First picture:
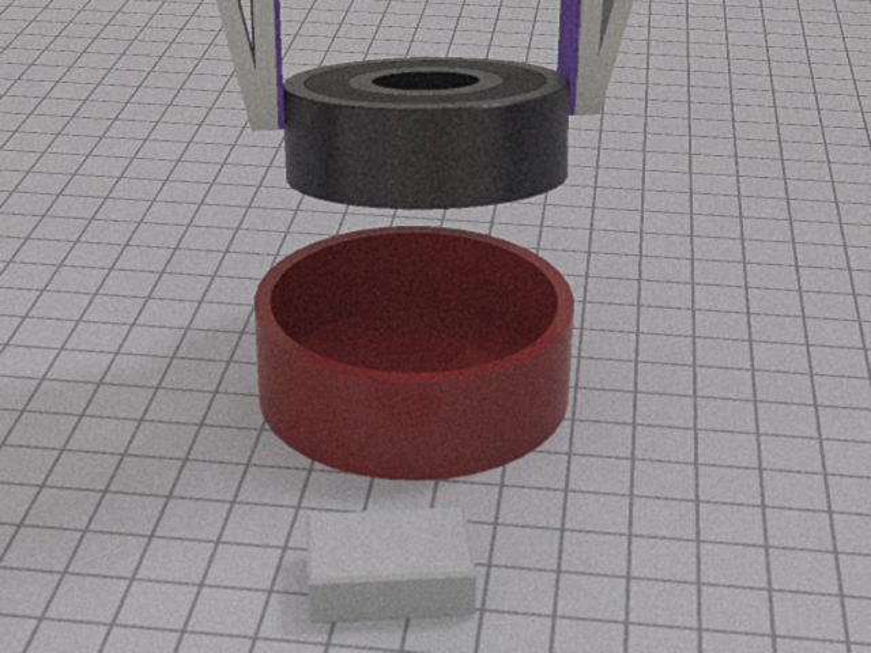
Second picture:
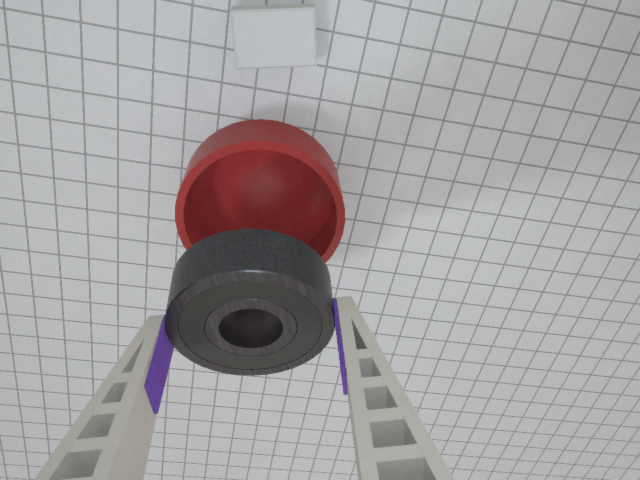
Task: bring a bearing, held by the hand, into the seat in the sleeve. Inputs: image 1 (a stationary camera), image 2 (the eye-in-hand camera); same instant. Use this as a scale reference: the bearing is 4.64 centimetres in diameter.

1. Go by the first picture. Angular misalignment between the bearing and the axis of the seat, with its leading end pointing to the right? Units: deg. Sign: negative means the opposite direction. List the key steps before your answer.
Leading end at (426, 174)
10 mm back along its center line: (426, 114)
If it were straight, that would be at (427, 118)
The difference has a component of 1.4 px to the left
At about 6.16 px/mm, that's 1.4 / 6.16 = 0.2 mm
Its rear end leans asin(0.2 / 10) = 1° that way, so its leading end points to the right
Final answer: 1
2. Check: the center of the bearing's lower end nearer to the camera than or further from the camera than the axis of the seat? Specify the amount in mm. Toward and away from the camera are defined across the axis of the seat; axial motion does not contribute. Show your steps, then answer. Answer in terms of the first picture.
The first picture: leading end at (426, 174), seat at (414, 297)
The second picture: leading end at (252, 286), seat at (261, 220)
Let g be the gap along the axis, d the offset away from the first picture's camera, and s the offset to the right in the first picture
s ≈ 1.9 mm
In the first picture it looks 20.3 mm out along the axis: 0.87 g + 0.49 d = 20.3
In the second picture it looks 19.6 mm out along the axis: 0.5 g + 0.87 d + 0.05 s = 19.6
Solving: g = 15.8 mm, d = 13.3 mm
Final answer: Further, 13.3 mm
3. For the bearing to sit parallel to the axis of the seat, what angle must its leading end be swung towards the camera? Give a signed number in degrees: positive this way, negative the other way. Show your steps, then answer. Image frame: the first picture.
Leading end at (426, 174)
10 mm back along its center line: (426, 114)
If it were straight, that would be at (427, 118)
The difference has a component of 4.8 px further from the camera
At about 2.42 px/mm, that's 4.8 / 2.42 = 2.0 mm
Its rear end leans asin(2.0 / 10) = 12° that way, so its leading end points nearer to the camera
Final answer: -12
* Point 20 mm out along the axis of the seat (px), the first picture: (414, 185)
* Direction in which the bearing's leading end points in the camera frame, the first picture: [0.01, 0.95, 0.32]
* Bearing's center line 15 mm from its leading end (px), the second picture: (251, 327)
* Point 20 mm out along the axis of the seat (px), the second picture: (258, 256)
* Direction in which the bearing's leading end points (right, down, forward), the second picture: [-0.07, -0.69, 0.72]
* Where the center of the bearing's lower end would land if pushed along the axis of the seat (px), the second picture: (254, 257)
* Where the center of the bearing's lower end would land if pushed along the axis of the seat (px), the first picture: (426, 258)
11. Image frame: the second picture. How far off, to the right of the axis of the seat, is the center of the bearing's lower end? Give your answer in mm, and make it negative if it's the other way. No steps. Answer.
-1.1
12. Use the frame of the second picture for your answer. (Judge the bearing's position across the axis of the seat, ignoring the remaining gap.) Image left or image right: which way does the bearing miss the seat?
Image left
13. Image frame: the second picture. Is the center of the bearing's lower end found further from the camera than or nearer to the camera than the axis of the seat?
Further
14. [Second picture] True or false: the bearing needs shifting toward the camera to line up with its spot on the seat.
True
